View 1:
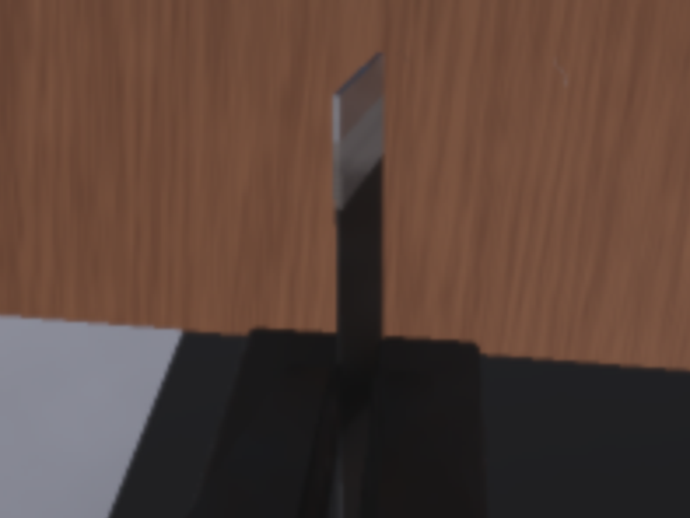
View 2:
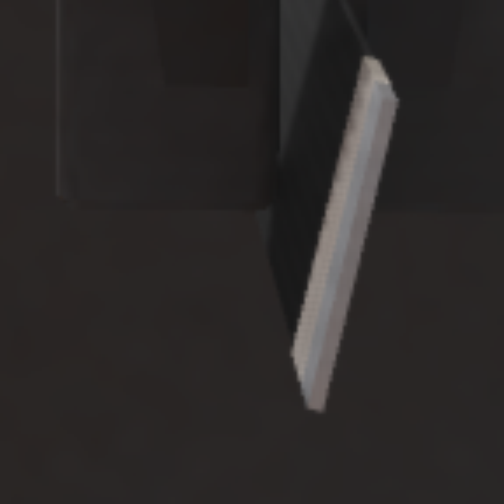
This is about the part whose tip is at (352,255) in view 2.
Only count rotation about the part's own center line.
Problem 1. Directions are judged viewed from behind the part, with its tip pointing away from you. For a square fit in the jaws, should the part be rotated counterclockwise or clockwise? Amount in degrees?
clockwise, 13°
